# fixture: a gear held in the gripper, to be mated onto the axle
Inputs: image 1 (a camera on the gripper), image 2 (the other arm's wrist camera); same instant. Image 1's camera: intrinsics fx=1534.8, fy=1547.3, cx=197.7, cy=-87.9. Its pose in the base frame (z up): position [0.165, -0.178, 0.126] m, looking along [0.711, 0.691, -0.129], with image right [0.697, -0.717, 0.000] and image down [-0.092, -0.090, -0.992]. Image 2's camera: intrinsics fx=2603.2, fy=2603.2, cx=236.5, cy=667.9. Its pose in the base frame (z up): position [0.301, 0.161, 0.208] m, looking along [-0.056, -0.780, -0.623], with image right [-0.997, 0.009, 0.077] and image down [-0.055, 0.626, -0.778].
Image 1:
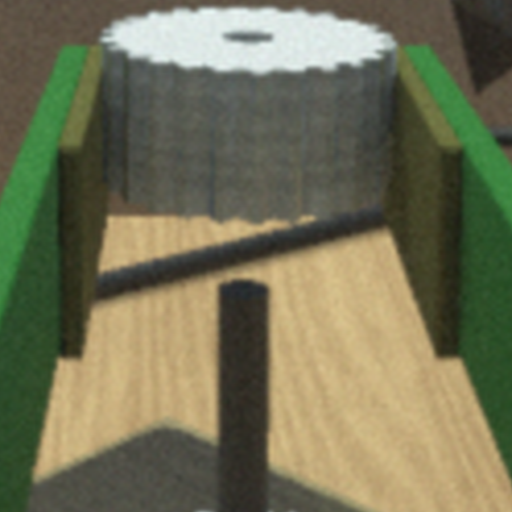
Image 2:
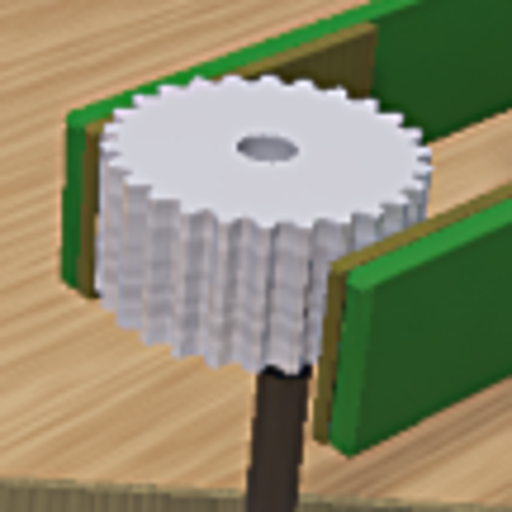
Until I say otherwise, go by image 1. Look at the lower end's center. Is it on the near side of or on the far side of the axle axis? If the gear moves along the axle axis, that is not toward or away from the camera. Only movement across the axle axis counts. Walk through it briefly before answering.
Image 1: lower end at [245, 176], axle at [243, 288]
Image 2: lower end at [255, 289], axle at [285, 364]
Let g be the gap along the axis, d the offset away from image 1's camera, and s the offset to the right in image 1
s ≈ 0.1 mm
In image 1 it looks 12.0 mm out along the axis: 0.93 g + 0.36 d = 12.0
In image 2 it looks 7.2 mm out along the axis: 0.85 g - 0.39 d + 0.36 s = 7.2
Solving: g = 10.9 mm, d = 5.3 mm
Answer: far side

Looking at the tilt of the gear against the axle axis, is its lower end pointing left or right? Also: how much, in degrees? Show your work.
Lower end at [245, 176]
10 mm back along its center line: [247, 87]
If it were straight, that would be at [245, 87]
The difference has a component of 1.7 px right
At about 9.1 px/mm, that's 1.7 / 9.1 = 0.2 mm
Its top leans asin(0.2 / 10) = 1° that way, so its lower end points left
Answer: left, 1°

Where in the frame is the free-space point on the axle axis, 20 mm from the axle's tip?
[244, 106]

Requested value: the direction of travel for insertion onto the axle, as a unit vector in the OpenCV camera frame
[0.00, 0.99, 0.13]

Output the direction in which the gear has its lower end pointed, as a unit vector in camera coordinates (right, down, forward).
[-0.02, 0.99, 0.14]

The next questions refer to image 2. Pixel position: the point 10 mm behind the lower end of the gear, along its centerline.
[263, 200]

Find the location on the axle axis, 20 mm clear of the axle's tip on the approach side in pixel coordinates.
[303, 193]

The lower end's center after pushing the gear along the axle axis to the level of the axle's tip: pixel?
[246, 380]

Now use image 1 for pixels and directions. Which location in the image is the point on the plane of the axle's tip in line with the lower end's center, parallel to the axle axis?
[244, 270]
